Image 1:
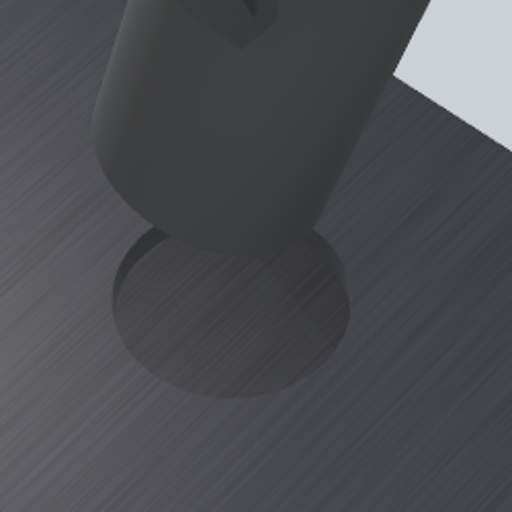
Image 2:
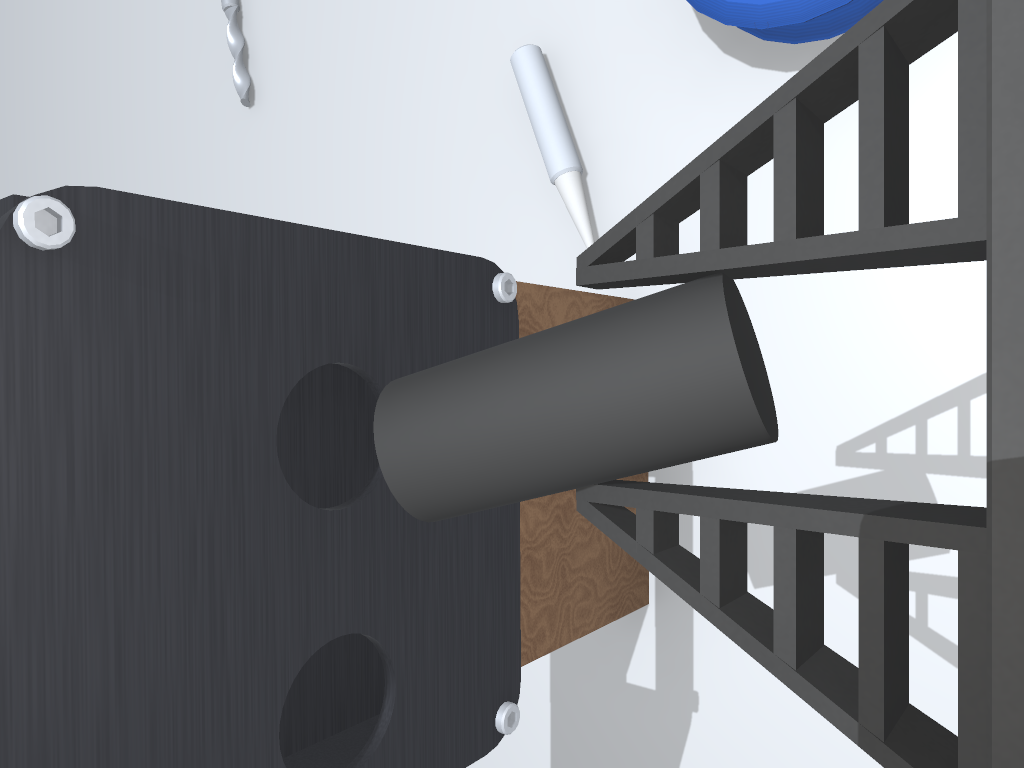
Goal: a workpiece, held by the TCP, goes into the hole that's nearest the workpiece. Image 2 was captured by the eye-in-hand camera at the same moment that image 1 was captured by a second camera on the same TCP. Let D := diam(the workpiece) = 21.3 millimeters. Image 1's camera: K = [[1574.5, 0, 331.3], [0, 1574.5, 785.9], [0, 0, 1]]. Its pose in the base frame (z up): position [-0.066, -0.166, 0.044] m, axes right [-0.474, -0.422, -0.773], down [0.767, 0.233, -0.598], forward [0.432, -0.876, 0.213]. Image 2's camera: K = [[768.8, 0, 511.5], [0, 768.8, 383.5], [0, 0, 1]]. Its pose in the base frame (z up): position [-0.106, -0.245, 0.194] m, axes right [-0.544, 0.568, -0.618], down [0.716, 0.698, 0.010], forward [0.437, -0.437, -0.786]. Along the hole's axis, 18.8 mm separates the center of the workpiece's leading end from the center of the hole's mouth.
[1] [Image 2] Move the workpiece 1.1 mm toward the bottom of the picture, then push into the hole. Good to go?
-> Not yet. That move goes the wrong way. Swing the workpiece's rear end 17 deg toward the bottom of the picture and 11 deg toward the viewer, pivoting on its tip. Move the workpiece 1.1 mm toward the top of the picture. Then push it straight in.
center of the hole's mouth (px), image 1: x=231, y=297
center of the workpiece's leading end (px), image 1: x=211, y=158
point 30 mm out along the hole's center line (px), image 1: x=220, y=54
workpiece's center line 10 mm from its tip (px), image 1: x=247, y=68
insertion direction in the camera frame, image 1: [-0.03, 0.37, 0.93]
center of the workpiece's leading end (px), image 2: x=419, y=448
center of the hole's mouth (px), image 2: x=339, y=436
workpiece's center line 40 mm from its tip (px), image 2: x=686, y=373
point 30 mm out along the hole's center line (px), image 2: x=481, y=445
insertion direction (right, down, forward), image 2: [-0.79, 0.00, 0.62]
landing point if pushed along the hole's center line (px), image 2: x=335, y=442
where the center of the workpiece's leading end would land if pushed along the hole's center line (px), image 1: x=219, y=300

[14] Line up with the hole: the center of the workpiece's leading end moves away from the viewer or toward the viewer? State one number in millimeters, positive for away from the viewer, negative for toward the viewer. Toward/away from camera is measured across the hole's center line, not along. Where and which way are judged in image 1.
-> 0.2
